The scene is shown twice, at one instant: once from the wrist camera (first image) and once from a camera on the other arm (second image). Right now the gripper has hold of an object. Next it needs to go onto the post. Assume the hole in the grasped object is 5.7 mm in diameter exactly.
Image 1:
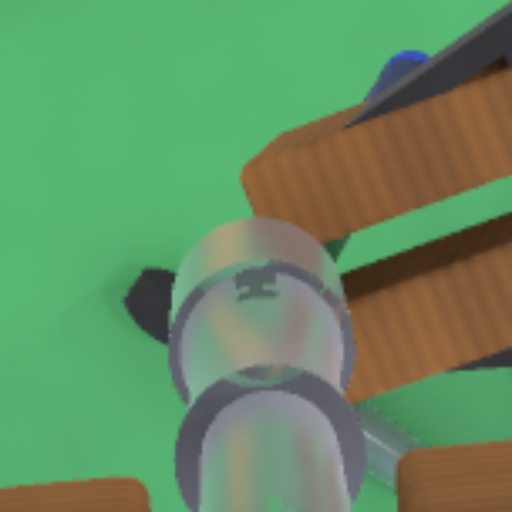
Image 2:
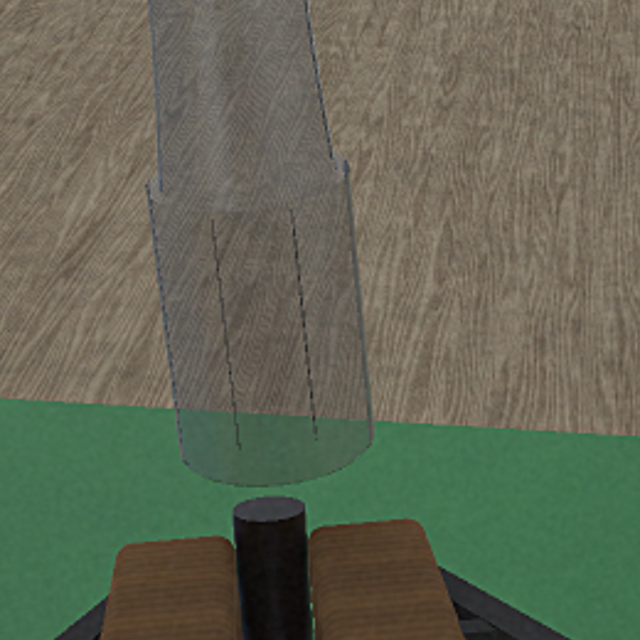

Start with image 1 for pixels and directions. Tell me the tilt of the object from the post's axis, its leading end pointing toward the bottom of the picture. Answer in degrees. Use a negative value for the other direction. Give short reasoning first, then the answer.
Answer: Leading end at (257, 301)
50 mm back along its center line: (269, 443)
If it were straight, that would be at (162, 450)
The difference has a component of 6.4 px toward the top of the picture
At about 14.94 px/mm, that's 6.4 / 14.94 = 0.4 mm
Its rear end leans asin(0.4 / 50) = 0° that way
Answer: 0

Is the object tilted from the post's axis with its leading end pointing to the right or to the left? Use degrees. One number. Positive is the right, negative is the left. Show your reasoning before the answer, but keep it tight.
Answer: Leading end at (257, 301)
50 mm back along its center line: (269, 443)
If it were straight, that would be at (162, 450)
The difference has a component of 105.5 px to the right
At about 15.2 px/mm, that's 105.5 / 15.2 = 6.9 mm
Its rear end leans asin(6.9 / 50) = 8° that way, so its leading end points to the left
Answer: -8

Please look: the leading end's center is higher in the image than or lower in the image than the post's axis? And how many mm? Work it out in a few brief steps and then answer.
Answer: Leading end at (257, 301), post at (282, 296)
Gap along the axis ≈ 4.4 mm
Pushed straight on, it lands at (264, 291)
Its miss has a component of 5.1 px toward the top of the picture
Scale that way ≈ 11.75 px/mm
Offset = 5.1 / 11.75 = 0.4 mm
Answer: 0.4 mm higher

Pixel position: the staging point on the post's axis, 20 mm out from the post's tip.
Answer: (252, 346)

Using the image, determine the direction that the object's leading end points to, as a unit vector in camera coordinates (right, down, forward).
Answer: [-0.09, -0.11, 0.99]

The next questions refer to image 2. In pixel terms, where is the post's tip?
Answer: (268, 508)

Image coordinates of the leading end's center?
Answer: (277, 443)

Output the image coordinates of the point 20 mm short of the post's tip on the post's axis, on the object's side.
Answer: (250, 237)

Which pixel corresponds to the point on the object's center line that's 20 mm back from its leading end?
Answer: (248, 181)

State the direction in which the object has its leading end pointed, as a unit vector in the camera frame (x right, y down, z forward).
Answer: [0.09, 0.94, 0.34]

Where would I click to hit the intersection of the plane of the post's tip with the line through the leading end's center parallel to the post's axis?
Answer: (281, 501)

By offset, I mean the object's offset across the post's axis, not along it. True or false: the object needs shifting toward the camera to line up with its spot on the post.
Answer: True

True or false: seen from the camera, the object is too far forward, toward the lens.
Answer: False
